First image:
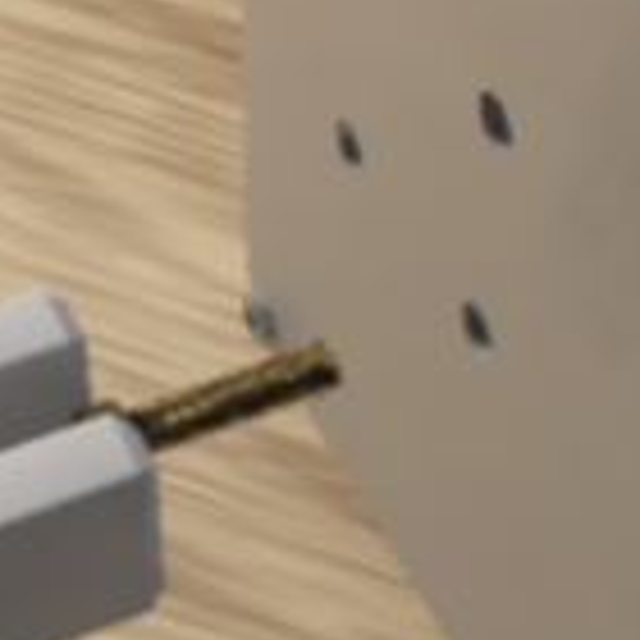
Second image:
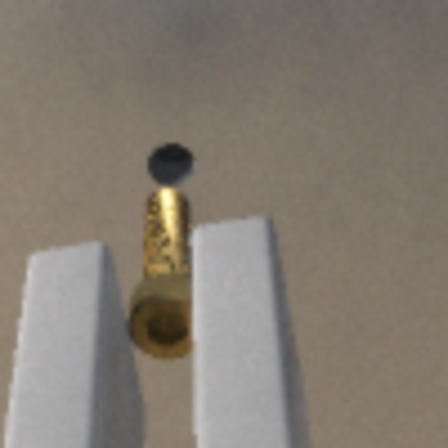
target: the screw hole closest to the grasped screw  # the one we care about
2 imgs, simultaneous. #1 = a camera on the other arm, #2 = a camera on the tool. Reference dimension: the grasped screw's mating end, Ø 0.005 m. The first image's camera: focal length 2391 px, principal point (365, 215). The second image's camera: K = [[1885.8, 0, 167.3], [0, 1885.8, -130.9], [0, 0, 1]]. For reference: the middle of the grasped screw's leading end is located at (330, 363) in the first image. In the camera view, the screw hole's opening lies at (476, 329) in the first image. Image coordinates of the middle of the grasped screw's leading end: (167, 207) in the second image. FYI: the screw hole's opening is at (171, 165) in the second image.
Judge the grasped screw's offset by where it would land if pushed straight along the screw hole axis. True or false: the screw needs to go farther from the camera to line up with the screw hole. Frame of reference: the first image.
True
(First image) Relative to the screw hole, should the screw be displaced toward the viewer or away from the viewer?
Away from the viewer
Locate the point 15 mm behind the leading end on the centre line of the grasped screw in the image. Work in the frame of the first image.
(181, 418)
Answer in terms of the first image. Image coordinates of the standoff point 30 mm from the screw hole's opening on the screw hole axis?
(186, 436)
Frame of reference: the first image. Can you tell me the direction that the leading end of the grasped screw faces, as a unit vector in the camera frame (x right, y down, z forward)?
[0.89, -0.31, 0.33]
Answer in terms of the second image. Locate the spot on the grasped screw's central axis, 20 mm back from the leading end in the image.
(167, 305)
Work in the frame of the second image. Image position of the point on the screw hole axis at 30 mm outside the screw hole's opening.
(172, 301)
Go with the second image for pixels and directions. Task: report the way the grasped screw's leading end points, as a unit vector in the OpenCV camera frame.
[0.00, -0.31, 0.95]
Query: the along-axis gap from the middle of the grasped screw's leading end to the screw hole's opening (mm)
15.5 mm
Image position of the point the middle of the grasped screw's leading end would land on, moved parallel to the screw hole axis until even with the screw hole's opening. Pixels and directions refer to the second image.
(167, 143)
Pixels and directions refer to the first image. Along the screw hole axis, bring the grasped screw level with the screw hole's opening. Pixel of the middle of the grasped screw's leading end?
(478, 309)
